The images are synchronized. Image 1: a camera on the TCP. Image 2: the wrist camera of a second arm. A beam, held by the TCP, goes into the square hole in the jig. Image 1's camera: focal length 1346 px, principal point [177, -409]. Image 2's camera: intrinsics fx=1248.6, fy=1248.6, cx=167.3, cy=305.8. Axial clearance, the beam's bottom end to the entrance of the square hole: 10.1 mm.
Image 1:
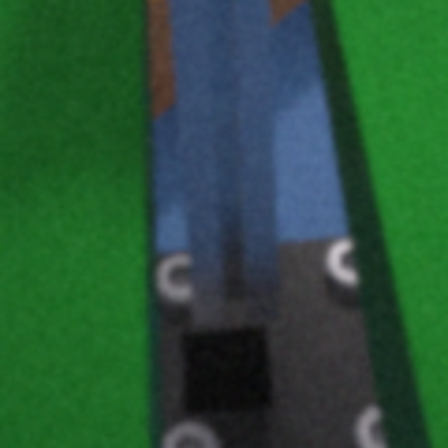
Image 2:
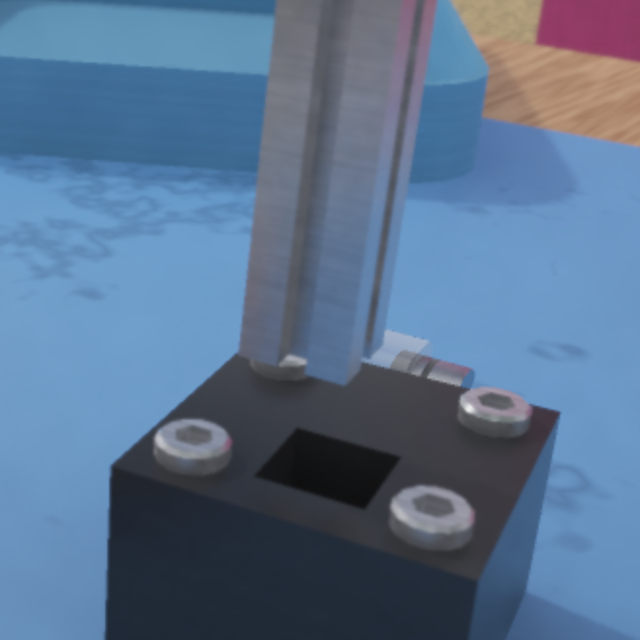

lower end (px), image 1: [233, 282]
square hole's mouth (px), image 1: [226, 368]
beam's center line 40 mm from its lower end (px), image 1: [219, 22]
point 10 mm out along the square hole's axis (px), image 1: [221, 309]
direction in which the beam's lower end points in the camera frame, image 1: [0.06, 0.90, 0.43]
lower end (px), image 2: [311, 349]
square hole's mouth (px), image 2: [329, 466]
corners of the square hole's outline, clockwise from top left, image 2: [296, 427], [401, 456], [365, 510], [253, 476]
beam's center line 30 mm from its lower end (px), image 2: [357, 11]
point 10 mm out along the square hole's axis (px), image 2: [340, 367]
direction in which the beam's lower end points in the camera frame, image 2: [-0.08, 0.92, 0.39]
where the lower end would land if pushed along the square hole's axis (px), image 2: [301, 448]
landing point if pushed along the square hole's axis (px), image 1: [238, 341]
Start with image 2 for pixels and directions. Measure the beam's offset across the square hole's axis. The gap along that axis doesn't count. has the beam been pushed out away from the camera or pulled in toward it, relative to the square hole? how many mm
pushed out away from the camera, 3 mm
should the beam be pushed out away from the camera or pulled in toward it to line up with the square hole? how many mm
pulled in toward the camera, 3 mm
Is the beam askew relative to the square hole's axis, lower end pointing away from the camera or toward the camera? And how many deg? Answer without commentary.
toward, 1°
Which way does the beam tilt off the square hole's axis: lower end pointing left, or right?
left
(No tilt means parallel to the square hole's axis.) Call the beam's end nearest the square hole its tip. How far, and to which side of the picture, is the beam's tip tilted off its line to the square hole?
2° to the left
